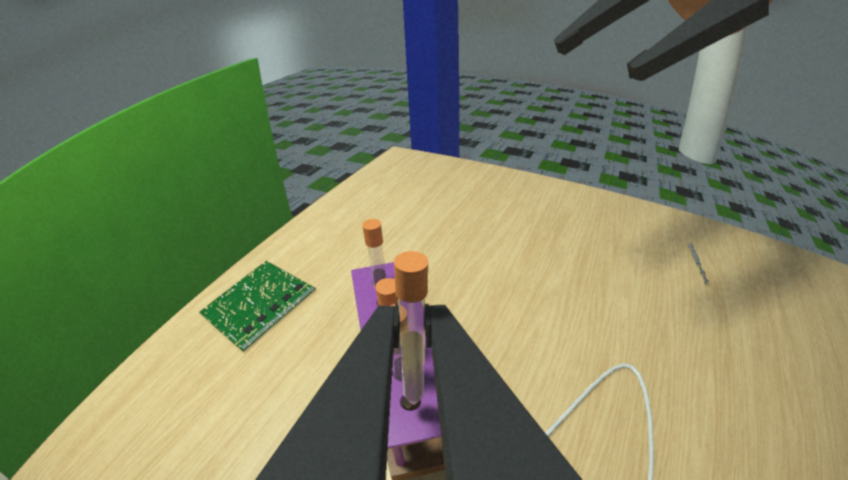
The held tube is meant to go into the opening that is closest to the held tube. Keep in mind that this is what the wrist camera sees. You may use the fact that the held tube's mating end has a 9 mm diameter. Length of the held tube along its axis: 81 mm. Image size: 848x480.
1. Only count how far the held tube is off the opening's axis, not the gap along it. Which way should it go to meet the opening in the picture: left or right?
Left

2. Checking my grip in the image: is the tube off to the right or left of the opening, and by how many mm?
Right, 1.4 mm

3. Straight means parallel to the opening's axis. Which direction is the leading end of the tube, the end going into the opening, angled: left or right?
left

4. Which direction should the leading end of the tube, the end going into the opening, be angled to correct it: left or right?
right

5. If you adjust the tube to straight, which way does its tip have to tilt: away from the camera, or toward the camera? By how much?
Away from the camera, 2 degrees

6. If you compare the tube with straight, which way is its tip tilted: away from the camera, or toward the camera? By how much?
Toward the camera, 2 degrees

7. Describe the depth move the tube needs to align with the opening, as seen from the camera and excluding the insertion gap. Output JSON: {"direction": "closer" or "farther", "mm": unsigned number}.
{"direction": "farther", "mm": 5.4}

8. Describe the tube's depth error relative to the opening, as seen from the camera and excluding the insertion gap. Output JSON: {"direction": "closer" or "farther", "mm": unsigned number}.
{"direction": "closer", "mm": 5.4}
